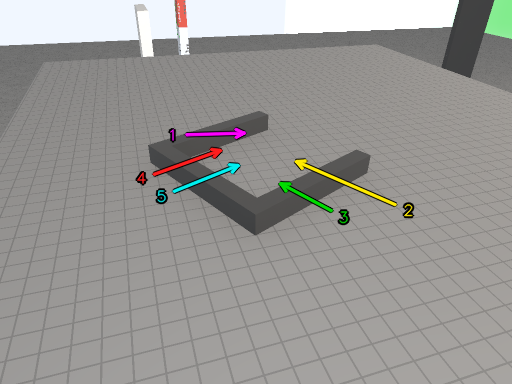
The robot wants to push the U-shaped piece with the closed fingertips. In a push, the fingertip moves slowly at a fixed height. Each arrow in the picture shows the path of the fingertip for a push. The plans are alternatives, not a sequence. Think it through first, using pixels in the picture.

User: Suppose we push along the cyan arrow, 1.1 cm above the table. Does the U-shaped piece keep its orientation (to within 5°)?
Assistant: Center of mass: (242, 165)
Path: (174, 191) to (238, 165)
Looking along the push, its line passes 0.1 cm right of the center of mass.
That leaves almost no lever to turn it.
Answer: Yes.

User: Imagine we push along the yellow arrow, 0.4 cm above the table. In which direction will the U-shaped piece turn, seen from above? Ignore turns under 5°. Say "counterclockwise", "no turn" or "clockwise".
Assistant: Center of mass: (242, 165)
Path: (395, 204) to (296, 161)
Looking along the push, its line passes 4.6 cm right of the center of mass.
Pushing on the right turns it counterclockwise.
Answer: counterclockwise
